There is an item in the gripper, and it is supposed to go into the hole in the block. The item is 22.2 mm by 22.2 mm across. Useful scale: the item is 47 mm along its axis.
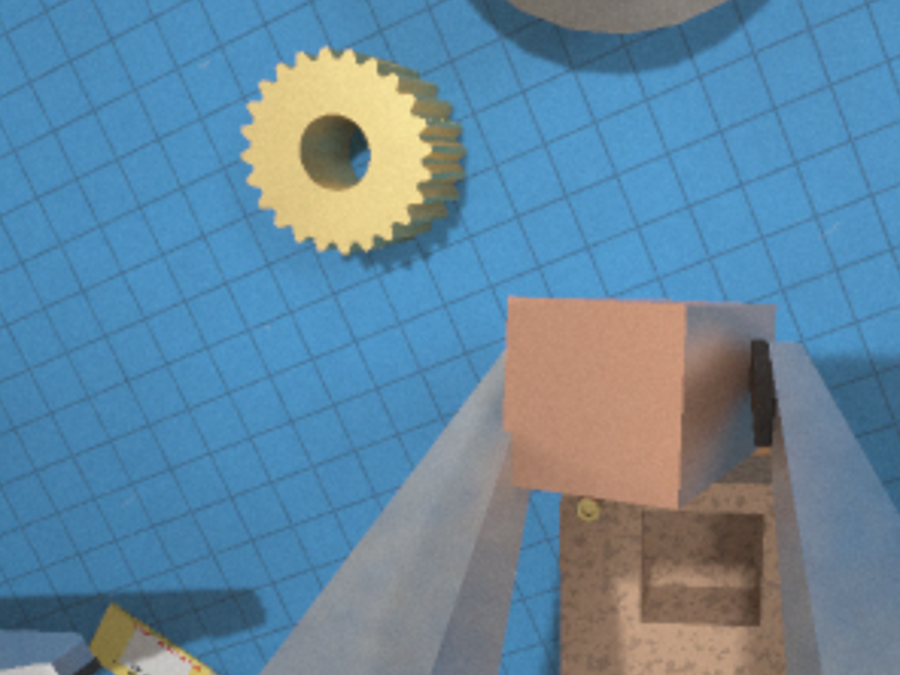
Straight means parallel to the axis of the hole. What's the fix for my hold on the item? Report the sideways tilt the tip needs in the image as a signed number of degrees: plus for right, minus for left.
-17.6°
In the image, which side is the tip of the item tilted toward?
Right
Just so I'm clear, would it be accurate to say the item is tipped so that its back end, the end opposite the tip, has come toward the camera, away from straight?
Yes
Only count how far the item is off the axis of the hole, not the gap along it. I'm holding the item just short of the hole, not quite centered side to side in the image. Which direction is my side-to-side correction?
Leftward.
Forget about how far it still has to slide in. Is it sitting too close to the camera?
Yes
